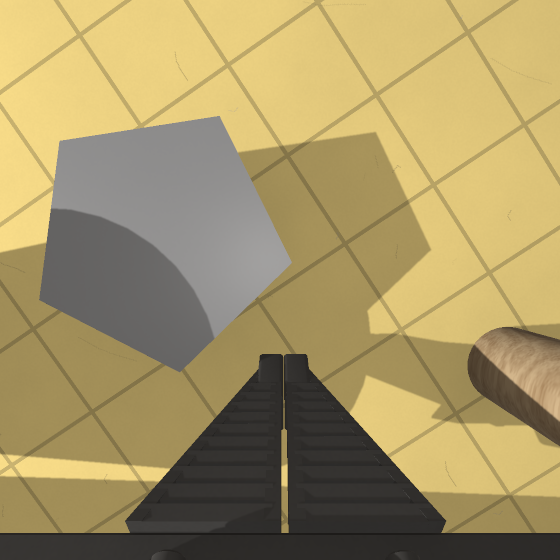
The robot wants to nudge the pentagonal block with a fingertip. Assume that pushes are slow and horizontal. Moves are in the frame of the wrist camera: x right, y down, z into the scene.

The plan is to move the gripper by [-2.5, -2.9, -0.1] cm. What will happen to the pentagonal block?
It slides along with almost no turn.

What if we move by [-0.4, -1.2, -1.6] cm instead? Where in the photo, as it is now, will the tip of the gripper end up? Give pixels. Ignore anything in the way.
[266, 340]

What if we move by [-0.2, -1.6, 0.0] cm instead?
[277, 319]
